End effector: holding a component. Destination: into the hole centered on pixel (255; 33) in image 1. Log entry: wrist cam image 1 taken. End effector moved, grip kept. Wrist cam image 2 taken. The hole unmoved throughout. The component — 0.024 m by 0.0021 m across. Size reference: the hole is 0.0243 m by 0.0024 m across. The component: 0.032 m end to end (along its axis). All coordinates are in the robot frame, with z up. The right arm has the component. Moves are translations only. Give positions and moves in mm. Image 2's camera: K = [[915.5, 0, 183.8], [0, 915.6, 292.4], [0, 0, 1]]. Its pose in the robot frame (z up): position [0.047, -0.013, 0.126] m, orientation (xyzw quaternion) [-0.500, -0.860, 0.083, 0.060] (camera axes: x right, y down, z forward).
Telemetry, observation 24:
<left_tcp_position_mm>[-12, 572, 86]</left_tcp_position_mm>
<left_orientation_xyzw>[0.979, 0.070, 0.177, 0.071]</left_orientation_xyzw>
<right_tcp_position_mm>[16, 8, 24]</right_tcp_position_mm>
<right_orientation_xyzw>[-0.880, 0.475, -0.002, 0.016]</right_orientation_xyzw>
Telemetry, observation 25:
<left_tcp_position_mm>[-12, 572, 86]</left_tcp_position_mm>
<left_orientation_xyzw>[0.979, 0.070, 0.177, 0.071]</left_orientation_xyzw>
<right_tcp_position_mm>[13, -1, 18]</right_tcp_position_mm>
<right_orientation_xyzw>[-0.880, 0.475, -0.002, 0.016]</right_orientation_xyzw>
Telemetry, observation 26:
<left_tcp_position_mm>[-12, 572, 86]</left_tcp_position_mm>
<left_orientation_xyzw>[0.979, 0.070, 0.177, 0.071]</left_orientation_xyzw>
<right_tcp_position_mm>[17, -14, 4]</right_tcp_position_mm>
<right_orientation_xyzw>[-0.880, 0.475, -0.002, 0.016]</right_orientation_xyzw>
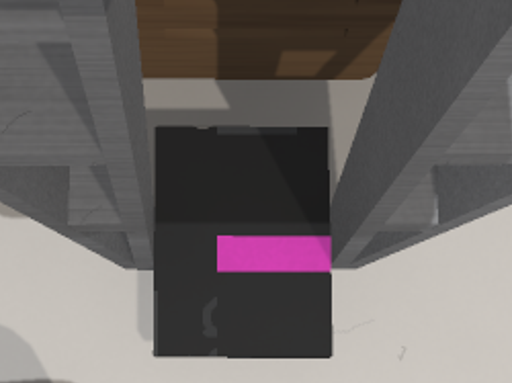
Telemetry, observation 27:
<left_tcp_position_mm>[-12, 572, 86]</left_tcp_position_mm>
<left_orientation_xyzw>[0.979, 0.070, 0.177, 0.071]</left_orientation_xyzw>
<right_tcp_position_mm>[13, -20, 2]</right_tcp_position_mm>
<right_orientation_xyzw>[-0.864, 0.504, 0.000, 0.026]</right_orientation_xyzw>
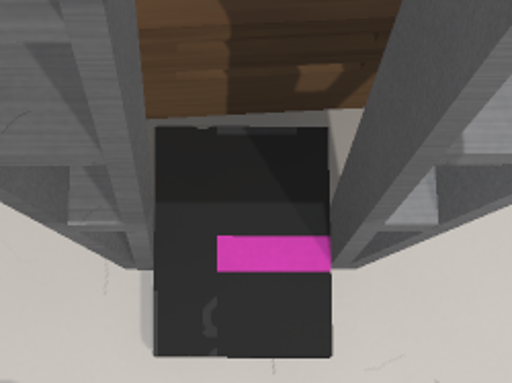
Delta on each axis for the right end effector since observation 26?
[-4, -6, -2]
